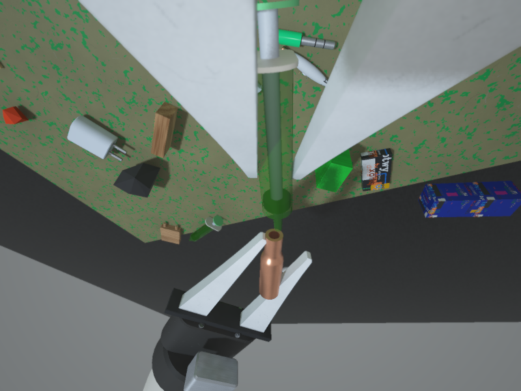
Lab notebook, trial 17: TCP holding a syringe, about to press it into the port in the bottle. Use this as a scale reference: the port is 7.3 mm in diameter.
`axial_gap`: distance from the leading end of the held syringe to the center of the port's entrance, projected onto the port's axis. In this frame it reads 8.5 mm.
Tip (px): (278, 228)
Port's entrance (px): (274, 234)
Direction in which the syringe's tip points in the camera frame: [0.08, 0.76, 0.64]
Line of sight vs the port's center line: 46°
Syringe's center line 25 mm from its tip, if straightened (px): (281, 195)
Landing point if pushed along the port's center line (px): (277, 238)

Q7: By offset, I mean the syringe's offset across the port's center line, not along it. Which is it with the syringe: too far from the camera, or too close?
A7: Too close to the camera, 2.9 mm.

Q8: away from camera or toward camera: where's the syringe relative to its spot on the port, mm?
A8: toward camera, 2.9 mm

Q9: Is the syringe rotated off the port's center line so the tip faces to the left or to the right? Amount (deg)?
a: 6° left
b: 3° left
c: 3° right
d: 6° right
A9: d

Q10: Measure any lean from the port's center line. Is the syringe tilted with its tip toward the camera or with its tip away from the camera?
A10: It's tilted 6° with its tip away from the camera.

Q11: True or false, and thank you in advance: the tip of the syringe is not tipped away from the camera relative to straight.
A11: False
